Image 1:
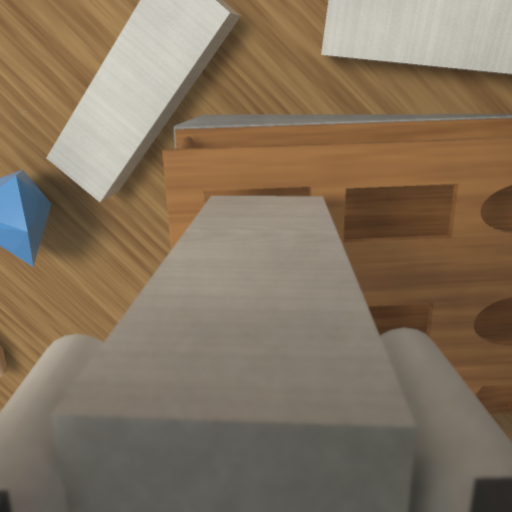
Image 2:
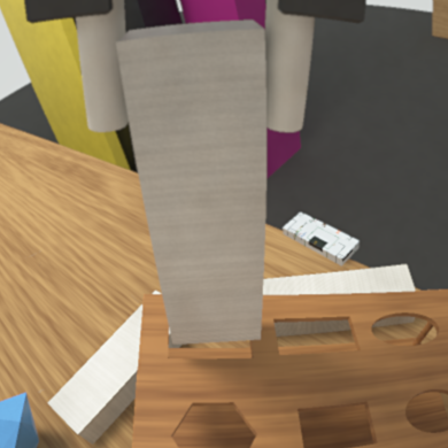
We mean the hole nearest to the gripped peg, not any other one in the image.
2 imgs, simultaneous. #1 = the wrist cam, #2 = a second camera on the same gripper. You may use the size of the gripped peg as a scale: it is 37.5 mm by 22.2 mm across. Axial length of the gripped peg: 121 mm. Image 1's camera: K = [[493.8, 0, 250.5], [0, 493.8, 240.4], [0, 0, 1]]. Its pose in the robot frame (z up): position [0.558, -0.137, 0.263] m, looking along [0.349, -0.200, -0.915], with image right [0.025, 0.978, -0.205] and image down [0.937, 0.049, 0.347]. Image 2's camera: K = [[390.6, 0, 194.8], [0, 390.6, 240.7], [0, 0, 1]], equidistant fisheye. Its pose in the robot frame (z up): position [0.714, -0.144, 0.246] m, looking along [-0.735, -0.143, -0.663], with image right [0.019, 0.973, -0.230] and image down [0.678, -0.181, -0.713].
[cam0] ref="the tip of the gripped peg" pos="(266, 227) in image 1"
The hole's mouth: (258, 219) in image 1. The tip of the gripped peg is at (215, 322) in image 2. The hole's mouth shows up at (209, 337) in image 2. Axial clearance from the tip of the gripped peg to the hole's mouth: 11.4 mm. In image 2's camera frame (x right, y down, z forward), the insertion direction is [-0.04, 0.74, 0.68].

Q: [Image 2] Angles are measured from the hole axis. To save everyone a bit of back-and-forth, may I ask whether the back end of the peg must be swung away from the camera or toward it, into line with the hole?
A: Toward
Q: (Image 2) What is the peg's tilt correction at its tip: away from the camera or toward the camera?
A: The tip needs 3° away from the camera.
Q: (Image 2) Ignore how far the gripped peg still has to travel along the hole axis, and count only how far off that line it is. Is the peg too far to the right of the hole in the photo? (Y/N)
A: Y
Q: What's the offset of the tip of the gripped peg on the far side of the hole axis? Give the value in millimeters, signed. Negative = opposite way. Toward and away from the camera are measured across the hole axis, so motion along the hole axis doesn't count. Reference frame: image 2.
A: 0.9
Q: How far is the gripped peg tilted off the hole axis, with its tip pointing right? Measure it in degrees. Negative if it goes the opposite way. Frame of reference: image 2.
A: 8
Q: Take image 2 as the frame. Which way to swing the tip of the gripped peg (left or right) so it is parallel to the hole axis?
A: Left
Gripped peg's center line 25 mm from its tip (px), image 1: (263, 249)
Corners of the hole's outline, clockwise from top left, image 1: (203, 190), (311, 186), (310, 246), (207, 251)
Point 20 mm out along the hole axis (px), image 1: (263, 238)
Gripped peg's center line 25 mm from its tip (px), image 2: (212, 282)
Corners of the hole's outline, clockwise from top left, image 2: (169, 317), (248, 317), (253, 358), (167, 358)
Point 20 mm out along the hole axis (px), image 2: (212, 311)
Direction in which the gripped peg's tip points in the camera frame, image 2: [0.09, 0.78, 0.62]
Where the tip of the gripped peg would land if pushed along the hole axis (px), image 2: (213, 336)
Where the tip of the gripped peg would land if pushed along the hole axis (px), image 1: (263, 217)
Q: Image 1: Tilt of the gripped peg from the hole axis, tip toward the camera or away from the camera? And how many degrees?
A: Away, 6°
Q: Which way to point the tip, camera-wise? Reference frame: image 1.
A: Toward the camera.
